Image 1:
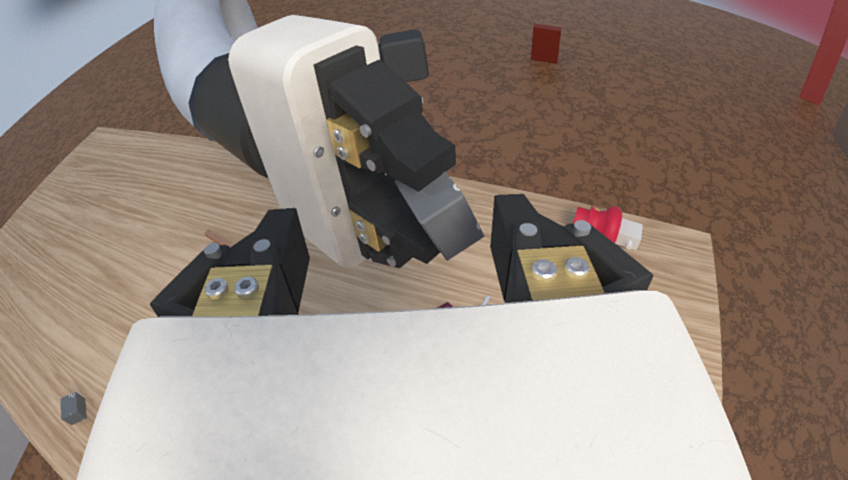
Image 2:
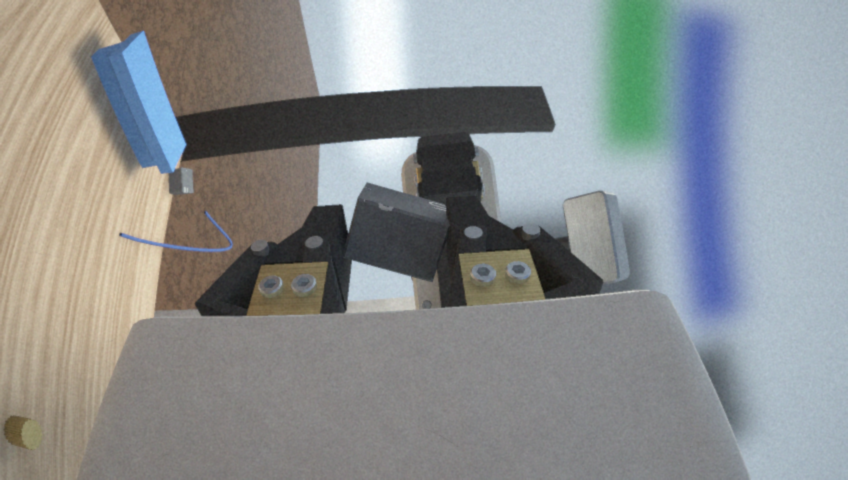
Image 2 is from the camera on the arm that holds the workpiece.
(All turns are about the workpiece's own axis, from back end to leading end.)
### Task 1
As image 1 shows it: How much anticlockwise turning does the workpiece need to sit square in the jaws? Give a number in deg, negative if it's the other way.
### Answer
-20

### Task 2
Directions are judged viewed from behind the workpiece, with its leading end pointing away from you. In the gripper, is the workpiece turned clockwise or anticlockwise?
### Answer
Clockwise
